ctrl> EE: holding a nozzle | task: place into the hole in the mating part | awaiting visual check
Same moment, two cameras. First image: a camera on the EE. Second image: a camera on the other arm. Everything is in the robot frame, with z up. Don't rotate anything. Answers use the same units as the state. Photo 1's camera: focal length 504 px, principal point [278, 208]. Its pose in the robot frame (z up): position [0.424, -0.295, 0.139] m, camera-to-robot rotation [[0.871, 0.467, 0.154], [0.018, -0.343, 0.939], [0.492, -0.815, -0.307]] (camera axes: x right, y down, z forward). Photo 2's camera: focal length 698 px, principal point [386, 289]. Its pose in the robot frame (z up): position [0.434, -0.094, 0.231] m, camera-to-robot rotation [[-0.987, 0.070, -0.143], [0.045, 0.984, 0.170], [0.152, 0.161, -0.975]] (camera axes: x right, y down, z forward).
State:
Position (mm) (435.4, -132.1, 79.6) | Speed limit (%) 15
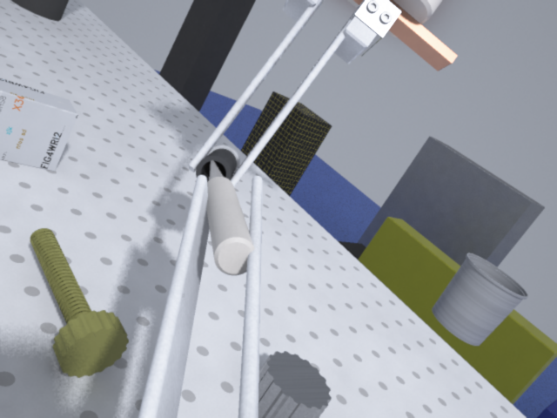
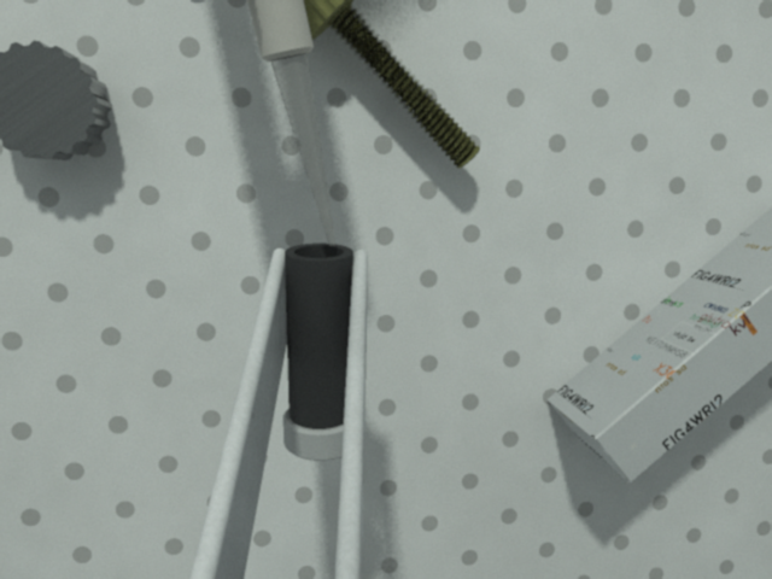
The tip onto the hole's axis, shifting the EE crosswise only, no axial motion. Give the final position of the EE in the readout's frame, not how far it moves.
(438.2, -132.9, 75.0)
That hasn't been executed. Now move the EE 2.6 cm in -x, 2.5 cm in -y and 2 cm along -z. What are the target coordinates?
(409.4, -157.1, 59.6)
